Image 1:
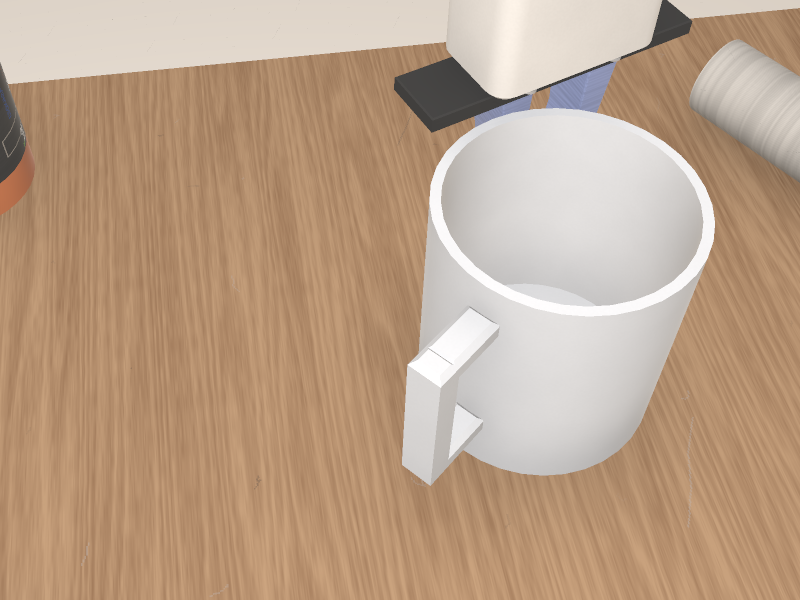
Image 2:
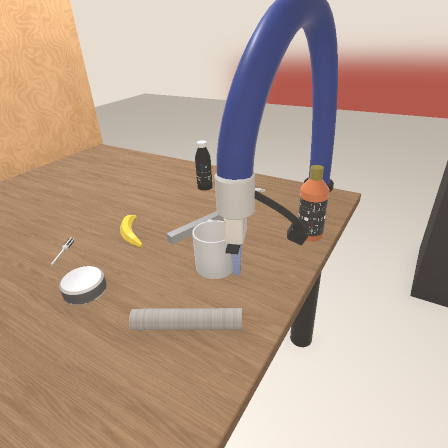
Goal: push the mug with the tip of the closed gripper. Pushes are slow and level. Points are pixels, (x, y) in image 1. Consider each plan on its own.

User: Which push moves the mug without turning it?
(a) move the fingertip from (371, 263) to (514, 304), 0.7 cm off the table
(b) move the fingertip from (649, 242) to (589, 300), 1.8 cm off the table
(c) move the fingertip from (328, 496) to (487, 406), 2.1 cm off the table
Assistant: (b)

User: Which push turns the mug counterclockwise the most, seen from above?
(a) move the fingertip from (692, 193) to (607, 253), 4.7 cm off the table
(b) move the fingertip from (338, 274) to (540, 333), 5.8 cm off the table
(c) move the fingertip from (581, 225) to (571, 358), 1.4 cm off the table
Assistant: (b)
